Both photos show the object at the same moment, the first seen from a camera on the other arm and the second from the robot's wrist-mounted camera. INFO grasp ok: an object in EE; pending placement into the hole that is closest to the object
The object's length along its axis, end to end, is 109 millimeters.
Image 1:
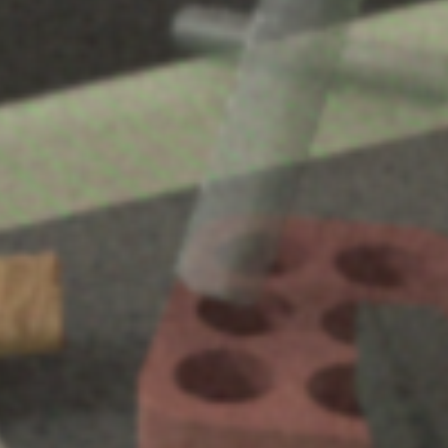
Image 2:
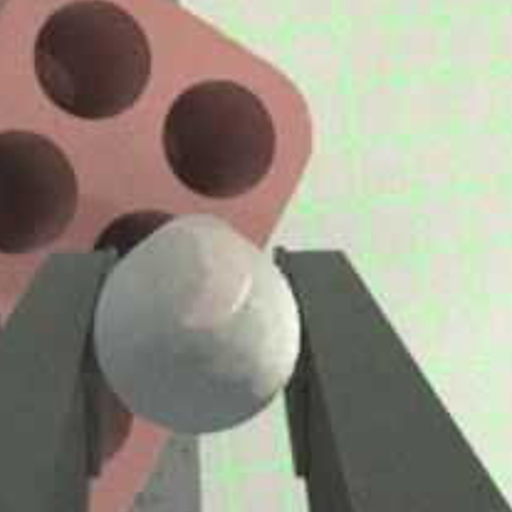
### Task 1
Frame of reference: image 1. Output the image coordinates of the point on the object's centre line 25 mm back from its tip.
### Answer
(256, 165)
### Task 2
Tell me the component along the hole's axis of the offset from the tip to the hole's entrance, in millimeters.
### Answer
6.0
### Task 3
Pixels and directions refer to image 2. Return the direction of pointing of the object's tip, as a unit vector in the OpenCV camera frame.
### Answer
[0.04, 0.06, 1.00]
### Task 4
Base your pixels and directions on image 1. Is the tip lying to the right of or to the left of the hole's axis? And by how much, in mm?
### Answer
5.3 mm left
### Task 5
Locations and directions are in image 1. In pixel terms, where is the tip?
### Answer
(217, 288)
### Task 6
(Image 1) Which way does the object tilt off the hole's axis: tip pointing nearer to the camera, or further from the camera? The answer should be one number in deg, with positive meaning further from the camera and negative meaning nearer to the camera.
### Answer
-10
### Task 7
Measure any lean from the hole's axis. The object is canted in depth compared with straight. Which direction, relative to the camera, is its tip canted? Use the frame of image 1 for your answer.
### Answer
Toward the camera
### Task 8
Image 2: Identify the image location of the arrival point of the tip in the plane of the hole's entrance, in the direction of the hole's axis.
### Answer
(183, 270)
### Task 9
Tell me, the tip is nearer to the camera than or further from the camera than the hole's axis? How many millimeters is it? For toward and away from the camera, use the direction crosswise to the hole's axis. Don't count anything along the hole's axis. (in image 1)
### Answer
2.2 mm nearer
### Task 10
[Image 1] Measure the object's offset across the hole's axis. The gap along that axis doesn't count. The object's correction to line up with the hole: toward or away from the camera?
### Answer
Away
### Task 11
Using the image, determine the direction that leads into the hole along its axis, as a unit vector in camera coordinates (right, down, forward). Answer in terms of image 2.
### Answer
[-0.28, 0.12, 0.95]
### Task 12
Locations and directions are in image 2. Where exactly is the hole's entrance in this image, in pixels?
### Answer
(148, 271)
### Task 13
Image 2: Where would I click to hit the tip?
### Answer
(195, 270)
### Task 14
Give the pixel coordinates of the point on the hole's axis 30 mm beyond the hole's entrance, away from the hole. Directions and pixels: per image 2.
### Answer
(212, 268)
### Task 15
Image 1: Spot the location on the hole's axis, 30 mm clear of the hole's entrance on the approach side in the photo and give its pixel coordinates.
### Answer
(248, 168)
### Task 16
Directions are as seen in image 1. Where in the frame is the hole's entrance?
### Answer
(245, 311)
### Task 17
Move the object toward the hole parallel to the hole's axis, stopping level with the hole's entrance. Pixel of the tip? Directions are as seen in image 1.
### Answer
(216, 315)
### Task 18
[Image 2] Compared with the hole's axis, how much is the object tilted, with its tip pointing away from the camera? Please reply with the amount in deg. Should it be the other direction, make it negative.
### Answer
19
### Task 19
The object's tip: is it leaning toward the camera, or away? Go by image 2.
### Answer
away
